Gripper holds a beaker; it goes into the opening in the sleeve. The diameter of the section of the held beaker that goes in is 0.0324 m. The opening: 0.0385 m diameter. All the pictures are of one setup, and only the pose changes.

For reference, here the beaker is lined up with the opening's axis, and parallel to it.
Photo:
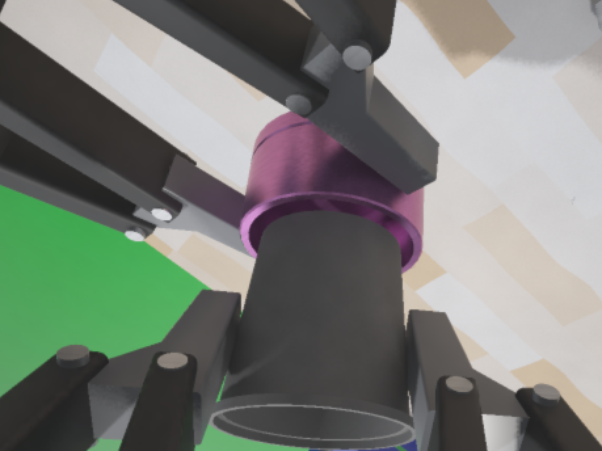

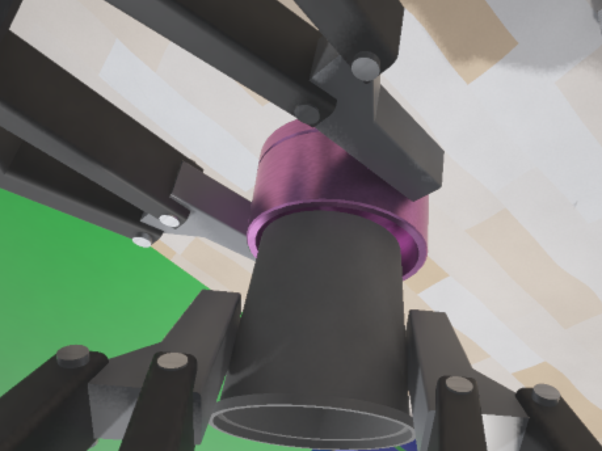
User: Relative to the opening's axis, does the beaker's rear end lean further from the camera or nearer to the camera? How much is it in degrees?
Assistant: 0°
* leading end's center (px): [331, 249]
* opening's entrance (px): [337, 252]

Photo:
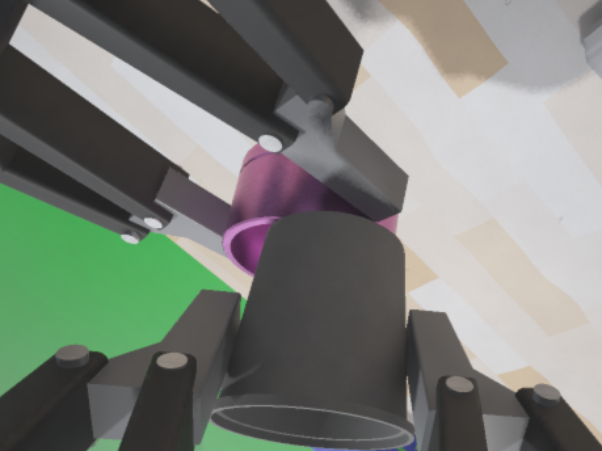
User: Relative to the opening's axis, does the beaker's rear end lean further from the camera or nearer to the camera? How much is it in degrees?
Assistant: nearer, 1°
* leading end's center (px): [335, 249]
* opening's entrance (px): [307, 263]
